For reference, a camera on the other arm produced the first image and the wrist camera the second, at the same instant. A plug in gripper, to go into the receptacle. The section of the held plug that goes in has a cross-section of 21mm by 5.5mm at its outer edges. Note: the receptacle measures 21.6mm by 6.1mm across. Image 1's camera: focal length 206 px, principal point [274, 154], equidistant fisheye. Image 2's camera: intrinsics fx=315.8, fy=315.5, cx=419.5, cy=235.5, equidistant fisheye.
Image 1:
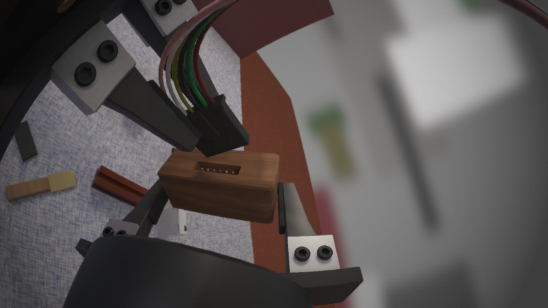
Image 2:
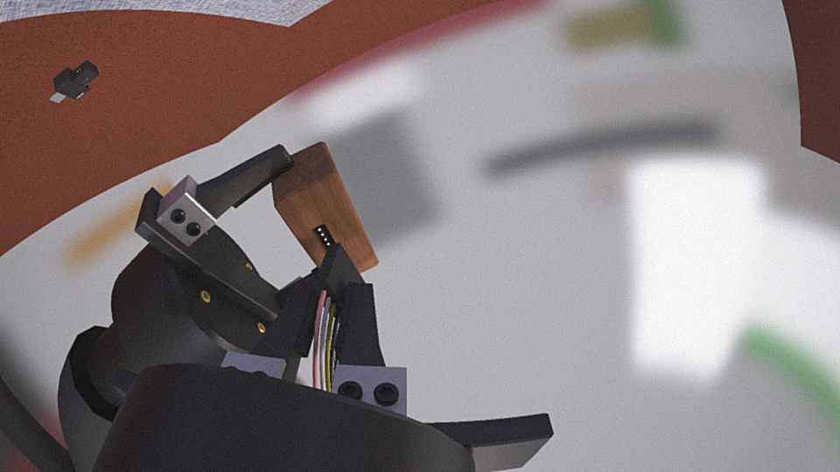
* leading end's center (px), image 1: [227, 146]
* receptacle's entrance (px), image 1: [216, 167]
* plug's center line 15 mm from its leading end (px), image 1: [207, 124]
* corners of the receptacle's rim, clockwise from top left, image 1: [197, 161], [241, 166], [238, 175], [192, 169]
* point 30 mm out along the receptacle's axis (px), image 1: [205, 104]
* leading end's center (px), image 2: [347, 265]
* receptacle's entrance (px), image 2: [327, 244]
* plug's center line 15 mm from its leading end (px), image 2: [340, 291]
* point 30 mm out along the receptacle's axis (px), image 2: [349, 307]
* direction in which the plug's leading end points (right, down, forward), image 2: [-0.02, -0.53, 0.85]
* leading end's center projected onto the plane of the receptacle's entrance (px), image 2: [340, 248]
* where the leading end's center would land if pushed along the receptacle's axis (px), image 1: [229, 163]
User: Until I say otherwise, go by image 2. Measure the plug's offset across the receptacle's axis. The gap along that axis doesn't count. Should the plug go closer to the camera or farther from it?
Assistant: Closer
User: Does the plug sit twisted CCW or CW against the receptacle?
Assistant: It sits twisted 8° CCW.
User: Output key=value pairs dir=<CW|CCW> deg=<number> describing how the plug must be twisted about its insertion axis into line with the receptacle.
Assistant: dir=CW deg=8
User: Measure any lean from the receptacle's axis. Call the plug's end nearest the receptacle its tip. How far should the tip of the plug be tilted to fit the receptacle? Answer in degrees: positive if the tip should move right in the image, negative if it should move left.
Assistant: -22°
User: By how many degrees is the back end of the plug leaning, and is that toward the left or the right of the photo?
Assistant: 22°, toward the left.
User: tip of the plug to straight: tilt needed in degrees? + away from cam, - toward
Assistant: -18°
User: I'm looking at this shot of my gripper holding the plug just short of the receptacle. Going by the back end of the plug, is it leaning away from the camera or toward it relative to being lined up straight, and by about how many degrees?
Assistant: Toward the camera, 18°
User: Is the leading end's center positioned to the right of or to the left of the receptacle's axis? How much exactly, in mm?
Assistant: right, 4 mm
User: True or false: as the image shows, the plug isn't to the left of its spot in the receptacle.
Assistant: True
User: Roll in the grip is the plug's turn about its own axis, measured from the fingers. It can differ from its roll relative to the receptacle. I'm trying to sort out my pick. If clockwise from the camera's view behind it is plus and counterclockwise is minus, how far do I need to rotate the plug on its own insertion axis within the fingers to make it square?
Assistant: 23°
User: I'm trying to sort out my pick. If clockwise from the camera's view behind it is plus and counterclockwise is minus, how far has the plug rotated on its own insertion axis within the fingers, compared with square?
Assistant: -23°
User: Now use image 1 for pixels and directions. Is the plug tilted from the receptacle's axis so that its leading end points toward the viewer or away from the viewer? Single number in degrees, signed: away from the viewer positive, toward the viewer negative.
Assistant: 10
